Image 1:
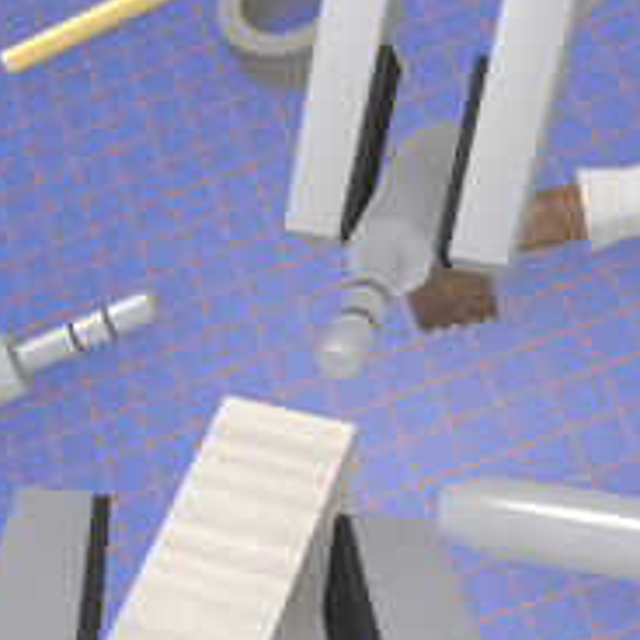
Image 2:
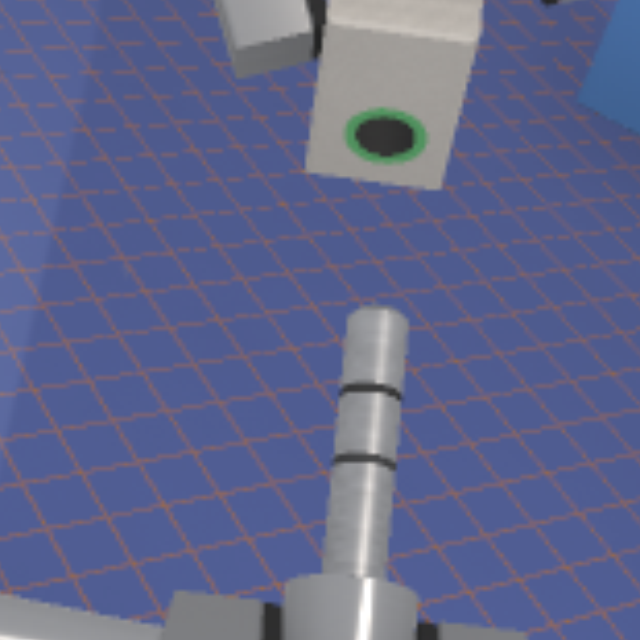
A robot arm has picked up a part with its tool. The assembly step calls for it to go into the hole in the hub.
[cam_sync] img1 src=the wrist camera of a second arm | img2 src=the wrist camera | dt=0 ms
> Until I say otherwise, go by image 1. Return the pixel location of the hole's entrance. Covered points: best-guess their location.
[291, 496]
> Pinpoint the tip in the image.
[335, 365]
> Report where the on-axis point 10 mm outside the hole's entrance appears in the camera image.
[315, 439]
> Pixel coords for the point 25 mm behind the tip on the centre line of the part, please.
[380, 274]
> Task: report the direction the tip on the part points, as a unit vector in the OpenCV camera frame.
[-0.37, 0.54, -0.76]
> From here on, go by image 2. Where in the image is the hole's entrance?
[385, 136]
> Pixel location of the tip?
[378, 313]
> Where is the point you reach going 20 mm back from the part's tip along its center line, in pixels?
[361, 495]
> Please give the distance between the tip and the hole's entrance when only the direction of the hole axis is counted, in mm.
24
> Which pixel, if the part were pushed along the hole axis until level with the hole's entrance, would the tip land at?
[397, 138]
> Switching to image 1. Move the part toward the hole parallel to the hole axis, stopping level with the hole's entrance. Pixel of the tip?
[281, 493]
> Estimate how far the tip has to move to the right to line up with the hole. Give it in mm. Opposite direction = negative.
1
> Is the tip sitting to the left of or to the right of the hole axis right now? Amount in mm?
1 mm left
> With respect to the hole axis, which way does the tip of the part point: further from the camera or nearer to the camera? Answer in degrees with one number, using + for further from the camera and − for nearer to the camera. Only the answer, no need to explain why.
-11
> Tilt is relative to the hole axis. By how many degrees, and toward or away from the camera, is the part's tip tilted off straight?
11 degrees, toward the camera.
